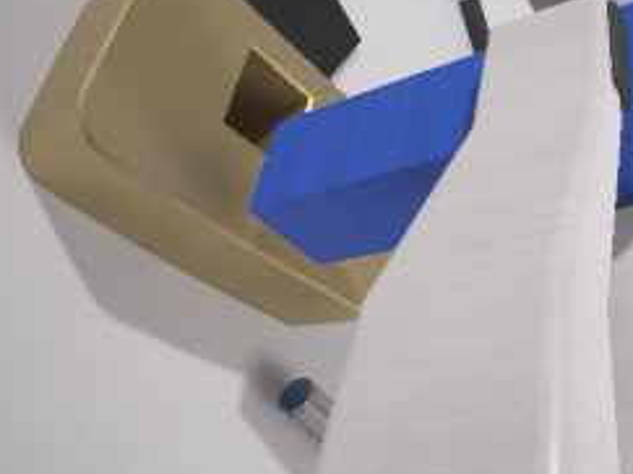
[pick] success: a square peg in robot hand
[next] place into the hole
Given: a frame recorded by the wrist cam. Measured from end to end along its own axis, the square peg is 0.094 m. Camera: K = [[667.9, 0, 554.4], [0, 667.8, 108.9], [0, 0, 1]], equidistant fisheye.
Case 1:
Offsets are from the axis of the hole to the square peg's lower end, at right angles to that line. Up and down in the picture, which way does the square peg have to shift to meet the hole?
Up
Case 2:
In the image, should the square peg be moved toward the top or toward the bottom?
Top
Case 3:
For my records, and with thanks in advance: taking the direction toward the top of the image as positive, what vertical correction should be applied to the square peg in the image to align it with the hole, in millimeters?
+23 mm
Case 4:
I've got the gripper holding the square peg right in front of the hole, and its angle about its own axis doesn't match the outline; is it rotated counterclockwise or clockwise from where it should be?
It's rotated 5° clockwise from where it should be.
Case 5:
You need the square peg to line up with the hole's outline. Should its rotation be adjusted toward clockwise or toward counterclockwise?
It should be adjusted toward counterclockwise.
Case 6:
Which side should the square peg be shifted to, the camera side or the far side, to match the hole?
The far side, 17 mm.
